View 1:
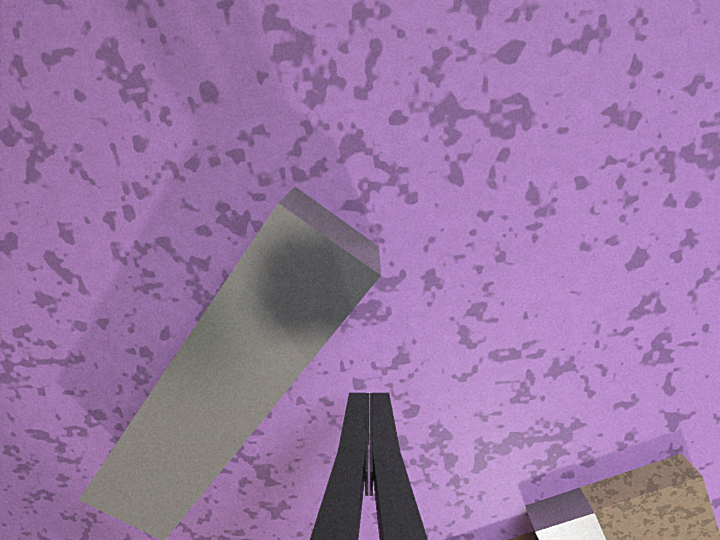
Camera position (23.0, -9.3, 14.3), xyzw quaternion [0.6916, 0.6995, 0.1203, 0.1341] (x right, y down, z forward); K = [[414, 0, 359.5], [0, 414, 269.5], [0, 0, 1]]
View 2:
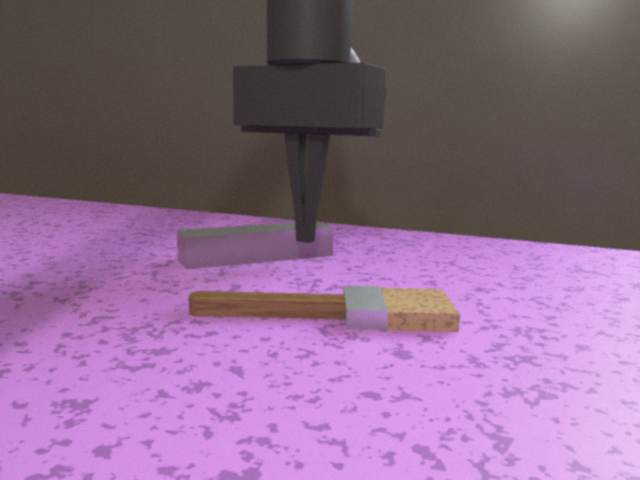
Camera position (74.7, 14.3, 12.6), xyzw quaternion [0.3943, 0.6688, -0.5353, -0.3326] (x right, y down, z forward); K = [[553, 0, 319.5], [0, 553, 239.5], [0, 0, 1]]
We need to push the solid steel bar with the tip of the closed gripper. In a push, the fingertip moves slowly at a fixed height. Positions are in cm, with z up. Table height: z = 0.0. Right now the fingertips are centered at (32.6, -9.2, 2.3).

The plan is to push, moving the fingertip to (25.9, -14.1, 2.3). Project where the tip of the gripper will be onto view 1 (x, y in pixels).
(206, 216)

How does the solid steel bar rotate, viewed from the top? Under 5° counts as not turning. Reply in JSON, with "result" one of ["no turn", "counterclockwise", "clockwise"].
{"result": "counterclockwise"}
